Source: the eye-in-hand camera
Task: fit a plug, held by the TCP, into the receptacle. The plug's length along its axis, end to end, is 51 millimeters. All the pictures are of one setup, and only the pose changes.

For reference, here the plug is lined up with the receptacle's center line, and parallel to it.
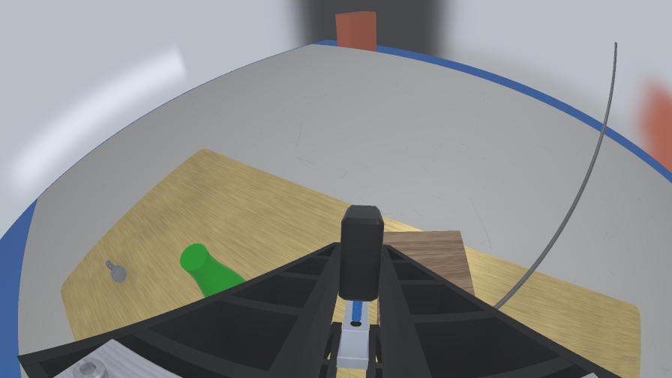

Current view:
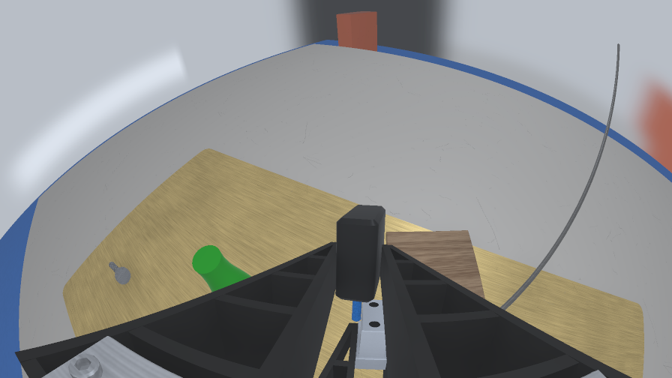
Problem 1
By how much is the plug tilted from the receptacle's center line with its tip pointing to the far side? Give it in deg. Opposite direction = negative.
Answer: 0.9
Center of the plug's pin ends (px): (359, 309)
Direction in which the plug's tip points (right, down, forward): [-0.01, 1.00, 0.09]
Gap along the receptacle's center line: 2 mm

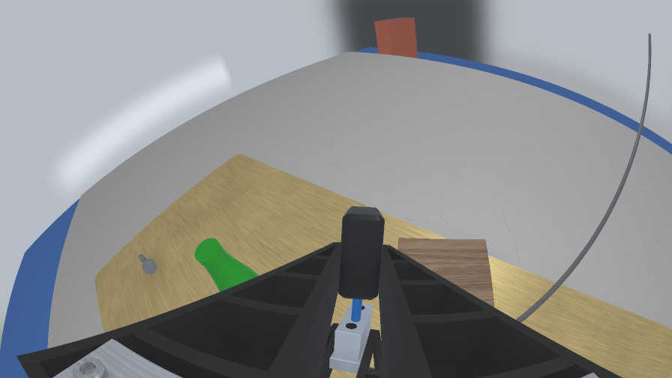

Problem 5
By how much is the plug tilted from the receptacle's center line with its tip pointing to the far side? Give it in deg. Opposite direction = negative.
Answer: -2.0
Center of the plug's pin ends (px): (356, 310)
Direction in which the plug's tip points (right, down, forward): [-0.05, 1.00, 0.02]
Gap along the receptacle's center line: 3 mm

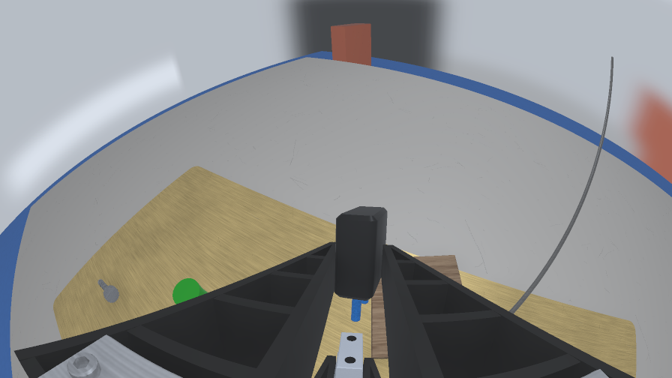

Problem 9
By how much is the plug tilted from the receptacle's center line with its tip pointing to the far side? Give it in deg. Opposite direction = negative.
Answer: 0.0
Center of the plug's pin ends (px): (360, 310)
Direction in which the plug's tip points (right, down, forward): [-0.02, 1.00, 0.03]
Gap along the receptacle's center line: 20 mm

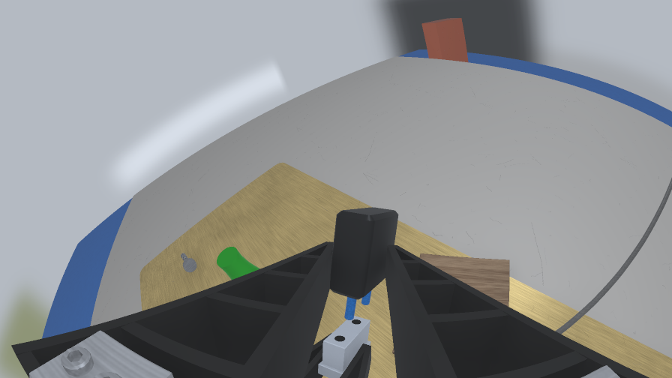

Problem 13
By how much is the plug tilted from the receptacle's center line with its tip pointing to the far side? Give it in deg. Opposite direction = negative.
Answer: -1.4
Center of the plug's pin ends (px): (357, 310)
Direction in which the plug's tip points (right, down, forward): [-0.11, 0.99, 0.03]
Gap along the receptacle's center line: 14 mm

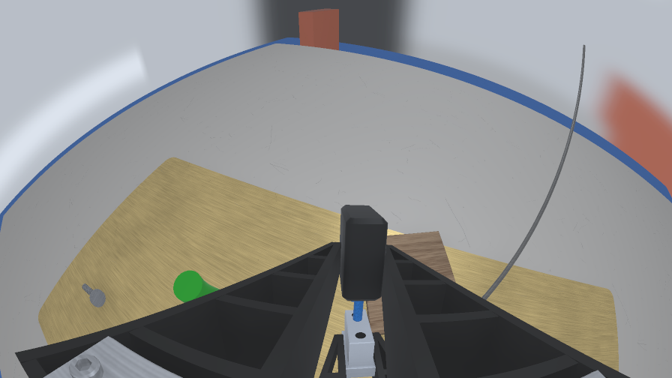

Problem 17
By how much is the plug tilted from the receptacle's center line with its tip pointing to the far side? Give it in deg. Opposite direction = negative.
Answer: -0.7
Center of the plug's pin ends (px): (355, 309)
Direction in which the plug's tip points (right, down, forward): [-0.03, 1.00, 0.08]
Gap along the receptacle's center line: 10 mm

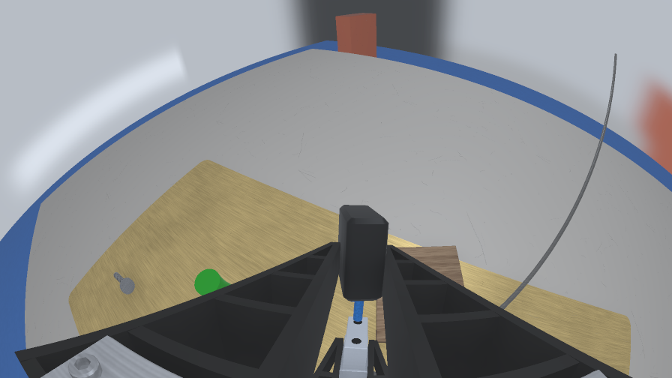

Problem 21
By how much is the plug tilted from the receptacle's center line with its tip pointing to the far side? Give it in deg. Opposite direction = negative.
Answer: 0.0
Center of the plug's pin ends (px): (354, 309)
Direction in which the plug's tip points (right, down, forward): [-0.03, 1.00, 0.08]
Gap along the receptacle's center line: 20 mm
